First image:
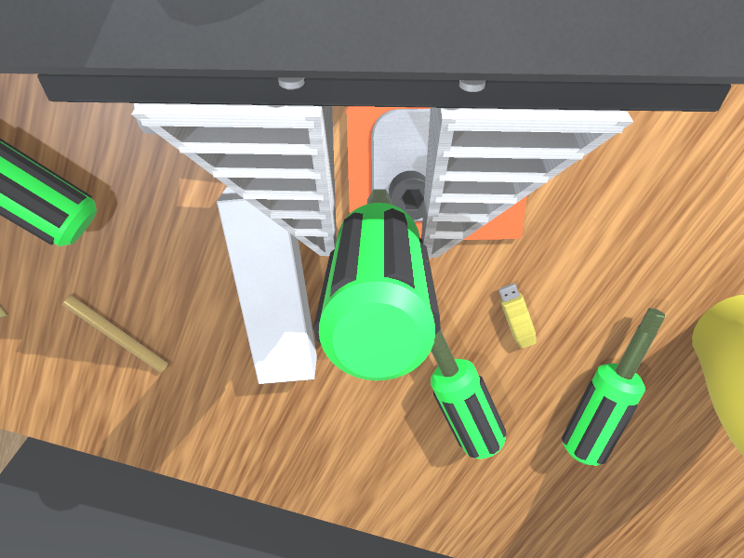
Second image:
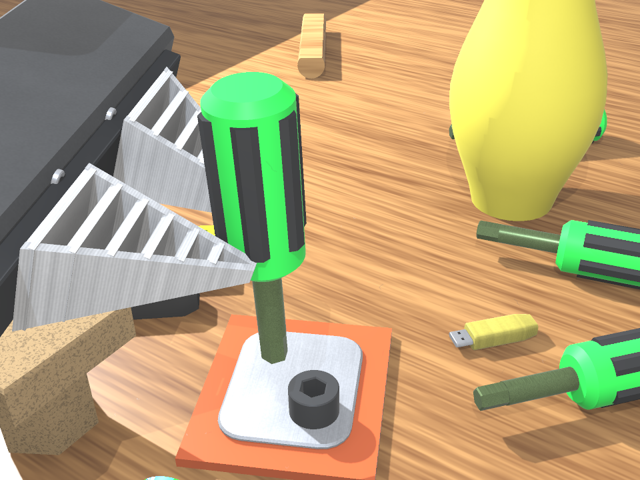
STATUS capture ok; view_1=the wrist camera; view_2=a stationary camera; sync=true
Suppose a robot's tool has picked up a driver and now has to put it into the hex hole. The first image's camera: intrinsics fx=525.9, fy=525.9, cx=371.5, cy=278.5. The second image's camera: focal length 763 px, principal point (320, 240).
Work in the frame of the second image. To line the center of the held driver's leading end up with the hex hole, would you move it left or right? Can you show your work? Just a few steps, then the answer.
Tip at (274, 355), hex hole at (313, 386)
Gap along the axis ≈ 26.1 mm
Pushed straight in, it lands at (278, 414)
Its miss has a component of 36.2 px left
Scale that way ≈ 2.97 px/mm
Offset = 36.2 / 2.97 = 12.2 mm
So: right
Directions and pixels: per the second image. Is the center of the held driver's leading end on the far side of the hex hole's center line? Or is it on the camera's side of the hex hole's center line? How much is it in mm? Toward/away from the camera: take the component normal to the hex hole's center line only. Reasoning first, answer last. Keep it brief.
The second image: tip at (274, 355), hex hole at (313, 386)
The first image: tip at (379, 199), hex hole at (412, 199)
Let g be the gap along the axis, d the offset away from the second image's camera, and s the offset to the right in the second image
s ≈ -12.2 mm
In the second image it looks 9.9 mm out along the axis: 0.71 g + 0.7 d + 0.02 s = 9.9
In the first image it looks -10.8 mm across the axis (right is positive): 1.0 d - 0.1 s = -10.8
Solving: g = 26.1 mm, d = -12.0 mm
So: camera's side, 12.0 mm
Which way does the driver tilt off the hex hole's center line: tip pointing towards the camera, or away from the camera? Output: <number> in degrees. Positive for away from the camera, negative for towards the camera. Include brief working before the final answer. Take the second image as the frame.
If it were straight, the driver would be seen about 48° from end-on
It's seen about 46° from end-on
Its back end leans 48 - 46 = 2° towards the camera, so its tip points away from the camera
So: +2
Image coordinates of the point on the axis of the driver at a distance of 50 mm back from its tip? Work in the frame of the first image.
(378, 257)
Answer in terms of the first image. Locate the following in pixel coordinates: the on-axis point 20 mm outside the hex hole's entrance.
(417, 217)
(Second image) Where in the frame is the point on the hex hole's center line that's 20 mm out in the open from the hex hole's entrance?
(312, 342)
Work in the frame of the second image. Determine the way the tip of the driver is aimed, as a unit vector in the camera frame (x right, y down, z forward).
[0.04, 0.81, 0.59]
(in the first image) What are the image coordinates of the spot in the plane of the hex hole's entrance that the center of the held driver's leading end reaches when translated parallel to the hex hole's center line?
(376, 177)
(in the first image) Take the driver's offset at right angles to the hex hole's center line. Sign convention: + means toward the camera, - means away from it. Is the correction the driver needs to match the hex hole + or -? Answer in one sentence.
The correction is -.
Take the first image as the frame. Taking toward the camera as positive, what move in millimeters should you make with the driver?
-12.4 mm
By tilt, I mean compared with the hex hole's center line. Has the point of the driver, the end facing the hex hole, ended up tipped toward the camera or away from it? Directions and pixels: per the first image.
Away from it
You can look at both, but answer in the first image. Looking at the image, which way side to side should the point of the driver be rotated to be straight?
Left
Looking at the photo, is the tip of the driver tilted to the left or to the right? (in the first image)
To the right.
